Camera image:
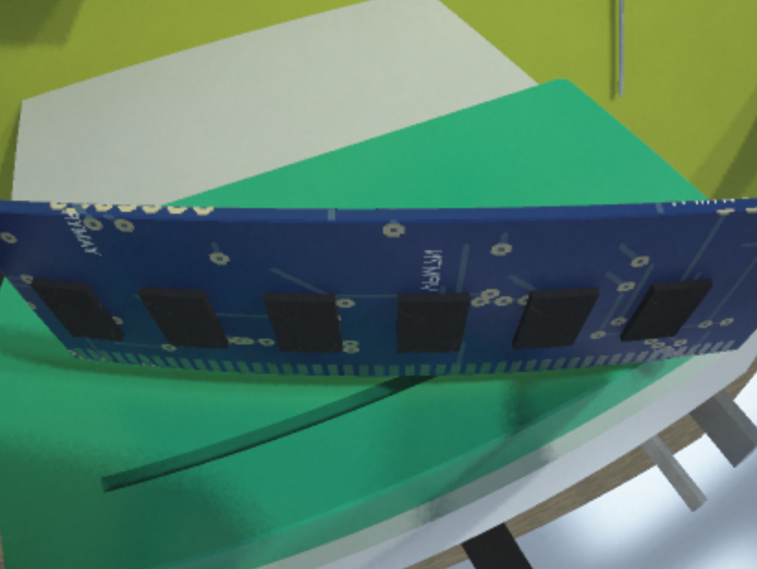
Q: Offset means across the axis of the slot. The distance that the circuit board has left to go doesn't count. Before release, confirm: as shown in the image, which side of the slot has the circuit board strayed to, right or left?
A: Left

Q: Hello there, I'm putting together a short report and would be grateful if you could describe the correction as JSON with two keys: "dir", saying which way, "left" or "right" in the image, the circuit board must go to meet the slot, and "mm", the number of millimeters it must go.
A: {"dir": "right", "mm": 1.9}

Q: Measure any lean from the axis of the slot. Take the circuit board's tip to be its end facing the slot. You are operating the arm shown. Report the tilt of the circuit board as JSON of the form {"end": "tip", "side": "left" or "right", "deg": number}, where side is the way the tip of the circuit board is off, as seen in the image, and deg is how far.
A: {"end": "tip", "side": "left", "deg": 3}

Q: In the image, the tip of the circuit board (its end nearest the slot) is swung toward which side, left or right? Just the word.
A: left

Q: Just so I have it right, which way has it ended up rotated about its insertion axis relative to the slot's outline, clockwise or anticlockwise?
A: Clockwise

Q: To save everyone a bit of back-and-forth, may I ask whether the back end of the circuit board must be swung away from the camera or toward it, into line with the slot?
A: Away

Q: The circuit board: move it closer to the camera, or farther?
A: Farther

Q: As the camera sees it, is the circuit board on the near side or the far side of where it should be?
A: the near side

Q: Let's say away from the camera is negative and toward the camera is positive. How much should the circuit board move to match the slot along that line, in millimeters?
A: -2.3 mm
